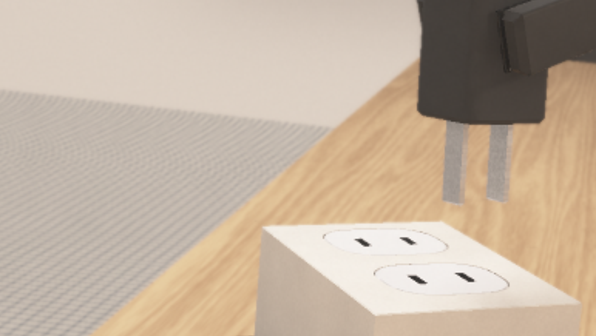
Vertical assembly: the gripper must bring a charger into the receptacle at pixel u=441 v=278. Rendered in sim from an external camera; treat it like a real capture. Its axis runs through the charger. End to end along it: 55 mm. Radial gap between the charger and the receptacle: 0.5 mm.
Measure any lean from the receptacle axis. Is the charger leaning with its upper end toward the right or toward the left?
Its upper end is leaning toward the left.
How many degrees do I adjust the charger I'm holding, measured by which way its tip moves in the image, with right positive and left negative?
-2°
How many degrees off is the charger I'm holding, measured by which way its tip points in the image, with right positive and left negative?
2°
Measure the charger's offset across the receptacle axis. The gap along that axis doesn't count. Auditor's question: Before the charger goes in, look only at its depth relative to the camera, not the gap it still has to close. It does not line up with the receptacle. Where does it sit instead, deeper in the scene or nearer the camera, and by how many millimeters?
Nearer the camera, 10.5 mm
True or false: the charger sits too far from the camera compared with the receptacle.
False
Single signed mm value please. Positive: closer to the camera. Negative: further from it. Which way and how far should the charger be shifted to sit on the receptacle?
-10.5
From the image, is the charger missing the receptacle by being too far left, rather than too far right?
No
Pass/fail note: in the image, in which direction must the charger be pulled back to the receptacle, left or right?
Left
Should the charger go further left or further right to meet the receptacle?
left
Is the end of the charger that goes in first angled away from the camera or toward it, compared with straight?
toward
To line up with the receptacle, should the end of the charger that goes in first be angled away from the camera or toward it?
away
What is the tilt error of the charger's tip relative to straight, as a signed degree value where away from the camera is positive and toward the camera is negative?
-4°
